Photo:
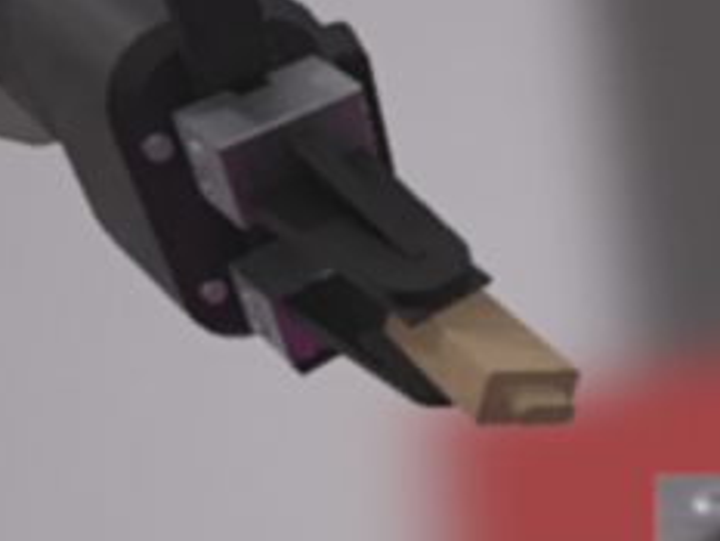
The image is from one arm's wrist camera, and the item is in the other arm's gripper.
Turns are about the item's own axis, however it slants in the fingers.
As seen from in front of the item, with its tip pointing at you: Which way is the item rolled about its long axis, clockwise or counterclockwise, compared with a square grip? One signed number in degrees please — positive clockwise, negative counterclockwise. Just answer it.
28
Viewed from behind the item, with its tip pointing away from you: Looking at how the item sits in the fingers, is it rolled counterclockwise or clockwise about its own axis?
counterclockwise
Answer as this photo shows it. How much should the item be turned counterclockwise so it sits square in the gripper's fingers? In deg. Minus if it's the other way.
28
